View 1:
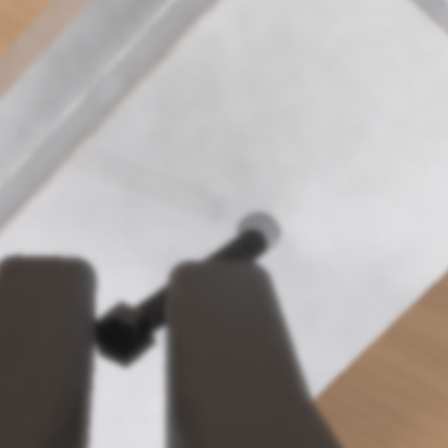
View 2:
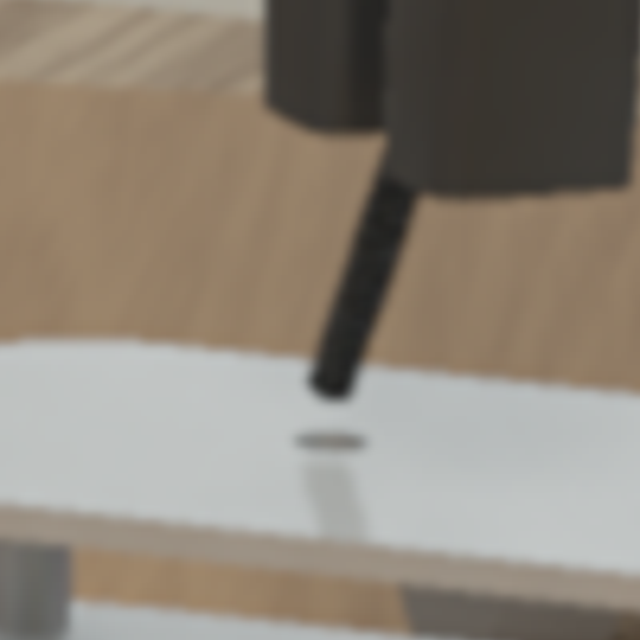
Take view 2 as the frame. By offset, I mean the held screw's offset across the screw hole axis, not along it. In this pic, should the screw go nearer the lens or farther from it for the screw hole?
Farther

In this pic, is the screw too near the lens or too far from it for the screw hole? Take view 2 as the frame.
Too near

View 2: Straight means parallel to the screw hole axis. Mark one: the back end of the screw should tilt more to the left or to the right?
left

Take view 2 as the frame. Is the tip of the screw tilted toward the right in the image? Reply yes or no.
no

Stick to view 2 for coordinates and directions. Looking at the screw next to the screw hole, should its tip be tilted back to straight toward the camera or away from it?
Its tip should be tilted back toward the camera.
